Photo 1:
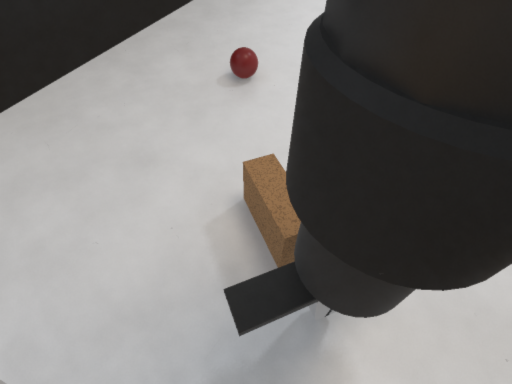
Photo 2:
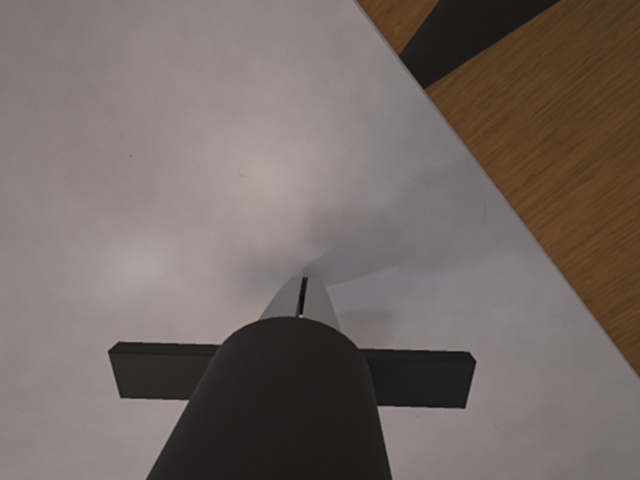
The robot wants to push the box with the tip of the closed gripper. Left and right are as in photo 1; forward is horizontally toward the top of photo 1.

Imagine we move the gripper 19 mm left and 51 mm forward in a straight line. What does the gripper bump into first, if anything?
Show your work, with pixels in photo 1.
Path of the gripper's tip: [321, 308] to [288, 243]
Height above the table: 6 mm to 6 mm
After 32 mm, a finger hits the box at [284, 238].
Answer: The box
